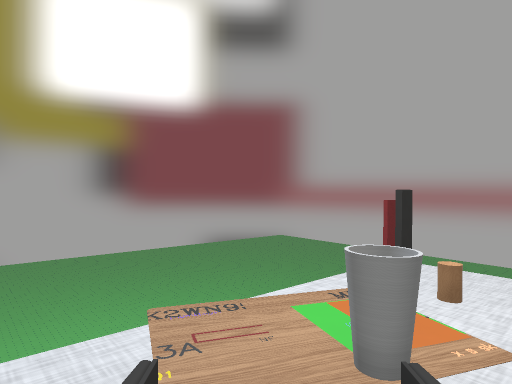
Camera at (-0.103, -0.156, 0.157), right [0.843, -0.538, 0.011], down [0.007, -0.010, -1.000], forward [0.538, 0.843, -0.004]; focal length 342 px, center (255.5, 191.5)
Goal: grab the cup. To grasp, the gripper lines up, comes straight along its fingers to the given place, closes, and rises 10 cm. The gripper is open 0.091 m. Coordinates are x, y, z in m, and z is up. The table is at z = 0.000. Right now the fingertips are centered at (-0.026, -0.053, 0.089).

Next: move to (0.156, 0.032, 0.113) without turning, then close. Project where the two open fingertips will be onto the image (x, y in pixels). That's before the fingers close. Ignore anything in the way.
(337, 242) and (441, 243)

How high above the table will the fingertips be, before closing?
0.113 m

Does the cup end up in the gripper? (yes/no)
no

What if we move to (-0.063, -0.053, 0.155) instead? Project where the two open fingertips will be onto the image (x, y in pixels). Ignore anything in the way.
(43, 193) and (331, 197)

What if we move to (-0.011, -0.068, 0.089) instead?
(210, 379) and (462, 381)

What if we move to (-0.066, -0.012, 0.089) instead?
(33, 352) and (252, 355)

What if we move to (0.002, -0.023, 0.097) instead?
(195, 311) and (380, 313)
